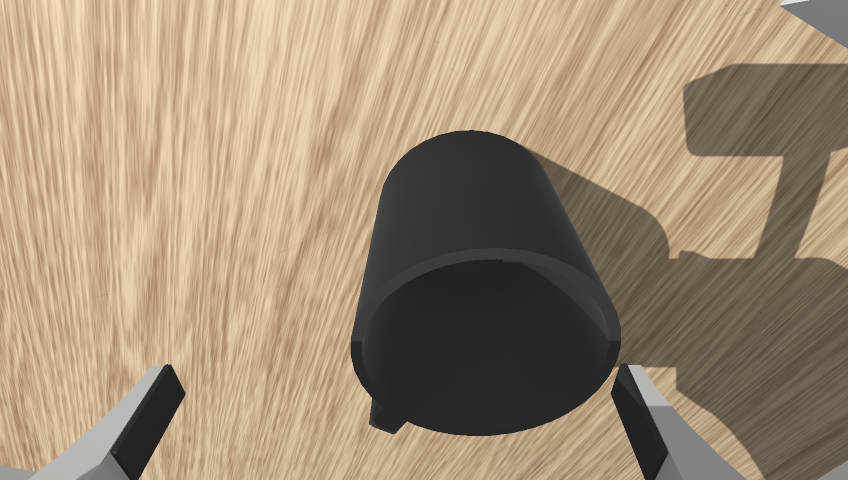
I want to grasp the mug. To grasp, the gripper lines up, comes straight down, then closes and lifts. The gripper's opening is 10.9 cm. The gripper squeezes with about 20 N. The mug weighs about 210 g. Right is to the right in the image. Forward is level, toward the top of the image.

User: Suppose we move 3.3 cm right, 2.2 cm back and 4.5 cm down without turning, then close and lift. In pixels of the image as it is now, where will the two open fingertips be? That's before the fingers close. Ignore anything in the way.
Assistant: (346, 317) and (648, 316)

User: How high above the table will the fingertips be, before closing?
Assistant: 5.9 cm

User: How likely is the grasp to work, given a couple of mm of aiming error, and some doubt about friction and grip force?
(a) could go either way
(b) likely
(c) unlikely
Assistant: b
